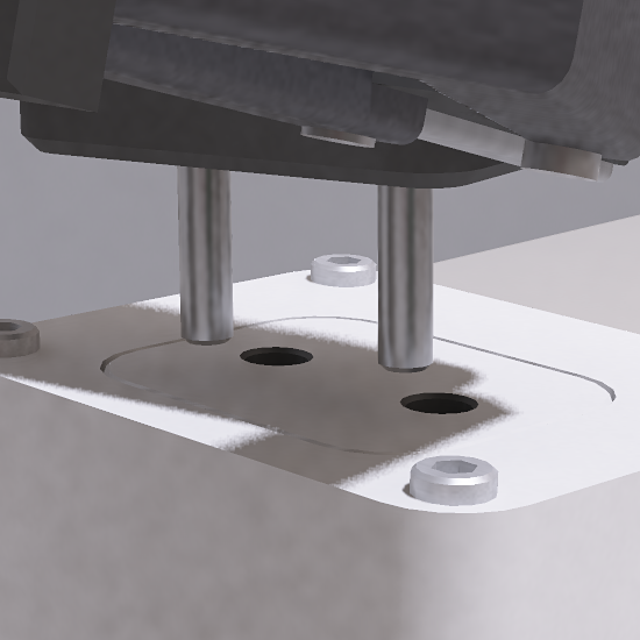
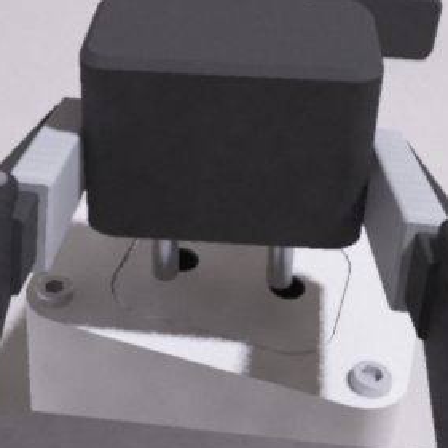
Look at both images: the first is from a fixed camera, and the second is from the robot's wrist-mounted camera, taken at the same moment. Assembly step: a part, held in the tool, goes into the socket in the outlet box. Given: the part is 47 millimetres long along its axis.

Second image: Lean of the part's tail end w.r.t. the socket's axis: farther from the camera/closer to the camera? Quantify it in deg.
1° farther
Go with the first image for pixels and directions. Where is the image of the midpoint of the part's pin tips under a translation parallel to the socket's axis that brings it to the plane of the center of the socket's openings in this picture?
[303, 387]
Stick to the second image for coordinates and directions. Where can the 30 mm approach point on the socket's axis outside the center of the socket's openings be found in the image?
[248, 128]
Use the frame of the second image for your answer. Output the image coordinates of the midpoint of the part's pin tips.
[221, 278]
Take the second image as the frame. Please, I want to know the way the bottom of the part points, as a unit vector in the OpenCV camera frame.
[-0.01, 0.86, 0.51]
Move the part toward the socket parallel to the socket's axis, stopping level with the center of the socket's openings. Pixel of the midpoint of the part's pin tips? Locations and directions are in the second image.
[220, 290]
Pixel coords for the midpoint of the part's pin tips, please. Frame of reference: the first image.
[304, 354]
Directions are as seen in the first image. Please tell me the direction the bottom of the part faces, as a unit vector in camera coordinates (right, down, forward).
[0.00, 0.97, 0.26]
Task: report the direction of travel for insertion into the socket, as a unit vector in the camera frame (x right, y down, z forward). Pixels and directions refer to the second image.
[-0.05, 0.85, 0.52]
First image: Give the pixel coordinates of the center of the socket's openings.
[355, 379]
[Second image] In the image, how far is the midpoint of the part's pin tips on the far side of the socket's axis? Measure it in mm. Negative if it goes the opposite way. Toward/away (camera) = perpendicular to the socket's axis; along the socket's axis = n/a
-4.8
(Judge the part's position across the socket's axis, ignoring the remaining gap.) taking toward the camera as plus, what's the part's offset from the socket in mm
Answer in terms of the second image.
+4.8 mm
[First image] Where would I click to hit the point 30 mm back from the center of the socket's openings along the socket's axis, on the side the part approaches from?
[363, 11]
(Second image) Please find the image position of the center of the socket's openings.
[233, 272]
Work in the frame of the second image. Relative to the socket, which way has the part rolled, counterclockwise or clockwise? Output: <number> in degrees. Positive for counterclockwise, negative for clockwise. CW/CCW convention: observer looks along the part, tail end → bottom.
14
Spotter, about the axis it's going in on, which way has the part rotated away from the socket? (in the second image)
Counterclockwise
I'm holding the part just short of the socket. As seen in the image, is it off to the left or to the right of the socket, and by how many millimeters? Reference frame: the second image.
To the left, 1.9 mm
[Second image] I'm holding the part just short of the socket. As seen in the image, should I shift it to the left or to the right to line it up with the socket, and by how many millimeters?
To the right, 1.9 mm
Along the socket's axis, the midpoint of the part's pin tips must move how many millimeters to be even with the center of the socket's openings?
2.8 mm
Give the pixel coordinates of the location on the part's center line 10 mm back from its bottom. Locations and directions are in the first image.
[302, 231]
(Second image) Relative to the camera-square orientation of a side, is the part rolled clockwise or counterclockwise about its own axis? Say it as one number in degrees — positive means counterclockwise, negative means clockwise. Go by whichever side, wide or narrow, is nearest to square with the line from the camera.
-1
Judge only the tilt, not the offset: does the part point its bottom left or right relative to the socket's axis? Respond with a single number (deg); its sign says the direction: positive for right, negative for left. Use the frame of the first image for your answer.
1
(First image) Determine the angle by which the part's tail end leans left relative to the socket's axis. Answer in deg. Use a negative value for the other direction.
1
